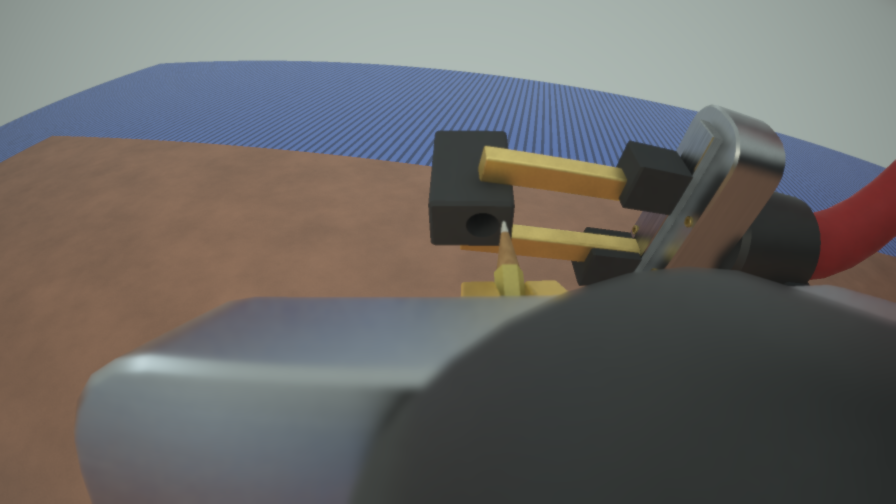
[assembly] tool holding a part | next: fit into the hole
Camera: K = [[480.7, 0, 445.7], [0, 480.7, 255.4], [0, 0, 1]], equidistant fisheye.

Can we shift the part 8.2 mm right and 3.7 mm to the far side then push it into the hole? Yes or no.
No. That move goes the wrong way. Tilt the part's back end 4 deg to the near side, pivoting on its leading end. Move the part 8.2 mm left and 3.7 mm to the far side. Then slide it straight in.
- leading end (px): (503, 222)
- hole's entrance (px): (482, 225)
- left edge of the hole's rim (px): (465, 226)
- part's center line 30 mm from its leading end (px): (509, 287)
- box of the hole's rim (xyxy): [465, 212, 499, 237]
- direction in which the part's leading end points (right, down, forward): [0.01, -0.78, 0.63]
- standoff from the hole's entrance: 2.9 mm
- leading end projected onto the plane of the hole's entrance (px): (503, 217)
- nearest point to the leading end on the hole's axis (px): (482, 230)
